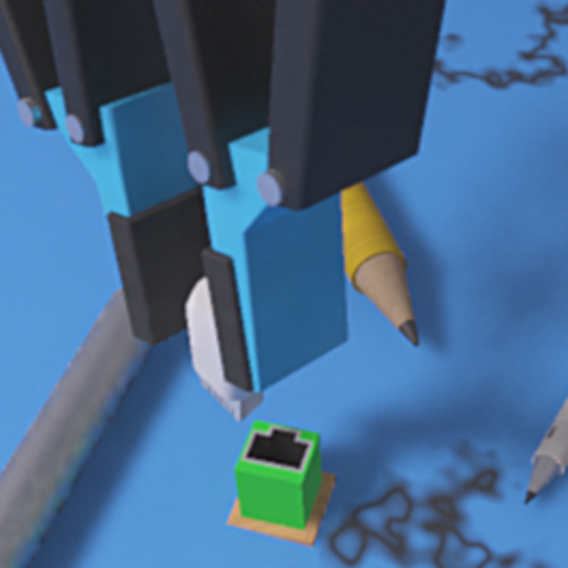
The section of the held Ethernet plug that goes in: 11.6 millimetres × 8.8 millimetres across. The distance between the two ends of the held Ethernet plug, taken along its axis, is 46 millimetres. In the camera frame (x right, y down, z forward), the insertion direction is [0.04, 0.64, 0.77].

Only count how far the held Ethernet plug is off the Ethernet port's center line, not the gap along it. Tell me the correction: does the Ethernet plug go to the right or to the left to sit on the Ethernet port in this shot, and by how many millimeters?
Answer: To the right, 7.9 millimeters
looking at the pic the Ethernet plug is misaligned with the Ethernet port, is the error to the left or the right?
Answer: to the left
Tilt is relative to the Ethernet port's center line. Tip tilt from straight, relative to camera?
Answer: 21° away from the camera.
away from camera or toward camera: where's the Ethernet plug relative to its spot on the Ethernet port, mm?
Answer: away from camera, 6.1 mm
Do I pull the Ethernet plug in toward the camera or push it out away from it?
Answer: Pull it in toward the camera, 6.1 mm.
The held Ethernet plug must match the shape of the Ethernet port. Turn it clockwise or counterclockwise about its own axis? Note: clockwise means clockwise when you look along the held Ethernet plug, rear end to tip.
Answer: counterclockwise
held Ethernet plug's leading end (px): (232, 393)
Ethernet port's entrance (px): (277, 451)
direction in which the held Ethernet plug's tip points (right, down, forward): [-0.06, 0.33, 0.94]
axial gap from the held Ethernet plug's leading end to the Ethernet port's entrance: 13.1 mm
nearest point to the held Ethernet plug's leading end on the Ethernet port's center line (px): (273, 411)
